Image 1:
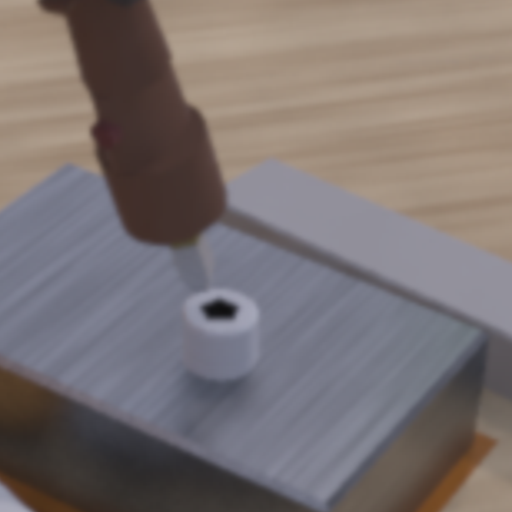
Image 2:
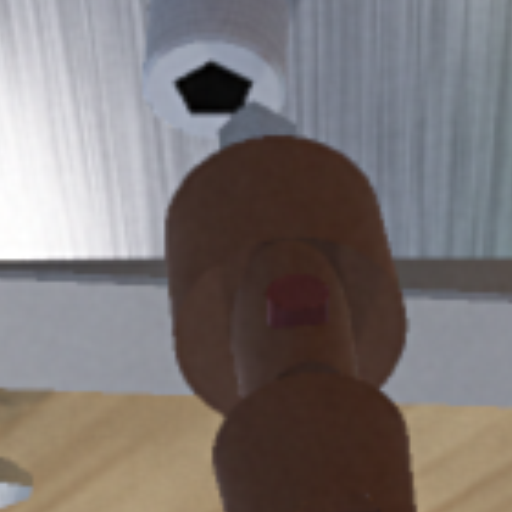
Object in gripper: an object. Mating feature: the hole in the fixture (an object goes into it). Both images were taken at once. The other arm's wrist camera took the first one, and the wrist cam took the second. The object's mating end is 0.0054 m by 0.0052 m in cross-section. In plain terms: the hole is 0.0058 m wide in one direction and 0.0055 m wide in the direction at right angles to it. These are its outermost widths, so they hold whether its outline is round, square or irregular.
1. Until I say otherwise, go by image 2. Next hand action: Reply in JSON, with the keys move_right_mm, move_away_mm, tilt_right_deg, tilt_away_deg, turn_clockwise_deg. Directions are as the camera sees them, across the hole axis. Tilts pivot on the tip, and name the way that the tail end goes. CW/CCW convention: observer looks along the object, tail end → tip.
{"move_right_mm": -2.9, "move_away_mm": 0.4, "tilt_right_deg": -6, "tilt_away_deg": 14, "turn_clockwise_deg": 0}
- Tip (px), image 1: (201, 287)
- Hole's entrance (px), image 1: (219, 310)
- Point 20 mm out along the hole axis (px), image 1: (220, 185)
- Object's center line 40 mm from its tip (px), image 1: (117, 40)
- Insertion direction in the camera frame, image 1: [-0.09, 0.70, 0.71]
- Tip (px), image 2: (253, 116)
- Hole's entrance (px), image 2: (213, 91)
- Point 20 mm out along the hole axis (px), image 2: (198, 304)
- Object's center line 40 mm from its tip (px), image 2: (318, 494)
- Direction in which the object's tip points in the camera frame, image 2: [-0.13, -0.59, 0.80]
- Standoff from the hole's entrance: 3 mm
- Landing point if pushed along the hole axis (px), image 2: (254, 89)
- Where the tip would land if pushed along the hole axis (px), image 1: (201, 303)
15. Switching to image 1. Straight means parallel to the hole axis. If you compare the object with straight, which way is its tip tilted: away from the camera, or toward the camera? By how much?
Away from the camera, 7 degrees
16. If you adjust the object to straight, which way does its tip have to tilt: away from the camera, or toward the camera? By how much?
Toward the camera, 7 degrees
